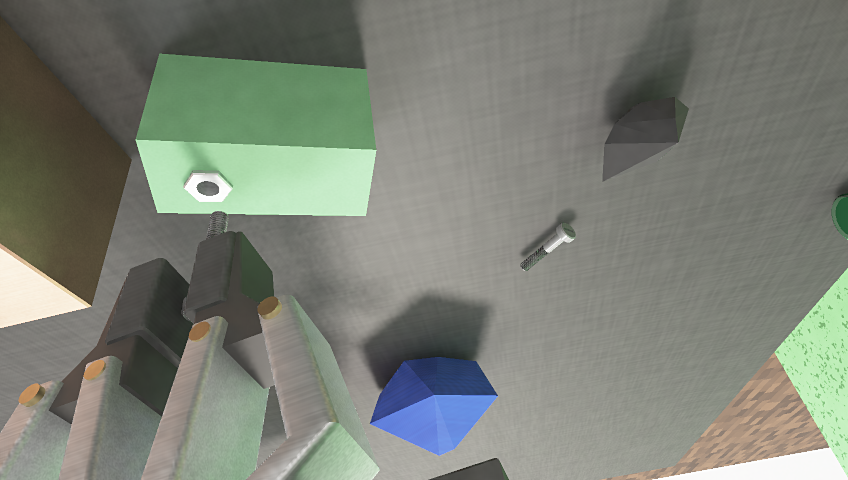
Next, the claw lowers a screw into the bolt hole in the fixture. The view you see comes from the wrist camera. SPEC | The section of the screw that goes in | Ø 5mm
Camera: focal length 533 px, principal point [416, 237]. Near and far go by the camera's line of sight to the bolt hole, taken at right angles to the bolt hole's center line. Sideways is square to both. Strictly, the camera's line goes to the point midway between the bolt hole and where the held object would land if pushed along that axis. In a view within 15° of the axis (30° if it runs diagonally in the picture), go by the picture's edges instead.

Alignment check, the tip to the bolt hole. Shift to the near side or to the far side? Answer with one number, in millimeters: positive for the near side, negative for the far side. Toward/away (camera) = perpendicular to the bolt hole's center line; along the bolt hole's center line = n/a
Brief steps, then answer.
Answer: Tip at [219, 216], bolt hole at [208, 188]
Gap along the axis ≈ 5.7 mm
Pushed straight in, it lands at [221, 201]
Its miss has a component of 10.4 px to the far side
Scale that way ≈ 2.32 px/mm
Offset = 10.4 / 2.32 = 4.5 mm
Final answer: 4.5
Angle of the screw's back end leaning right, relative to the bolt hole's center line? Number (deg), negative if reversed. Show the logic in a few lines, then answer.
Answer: Tip at [219, 216]
10 mm back along its center line: [214, 243]
If it were straight, that would be at [216, 243]
The difference has a component of 1.9 px left
At about 3.89 px/mm, that's 1.9 / 3.89 = 0.5 mm
Its back end leans asin(0.5 / 10) = 3° that way, so its tip points right
Final answer: -3
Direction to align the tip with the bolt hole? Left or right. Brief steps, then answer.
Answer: Tip at [219, 216], bolt hole at [208, 188]
Gap along the axis ≈ 5.7 mm
Pushed straight in, it lands at [221, 201]
Its miss has a component of 15.2 px right
Scale that way ≈ 3.73 px/mm
Offset = 15.2 / 3.73 = 4.1 mm
Final answer: Left
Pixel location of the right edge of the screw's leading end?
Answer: [228, 217]
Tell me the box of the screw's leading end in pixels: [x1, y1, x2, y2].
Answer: [211, 210, 228, 221]
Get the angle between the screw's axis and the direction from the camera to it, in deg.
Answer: 50°
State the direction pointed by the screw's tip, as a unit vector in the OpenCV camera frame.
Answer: [-0.08, -0.78, 0.62]
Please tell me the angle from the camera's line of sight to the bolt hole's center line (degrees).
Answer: 48°
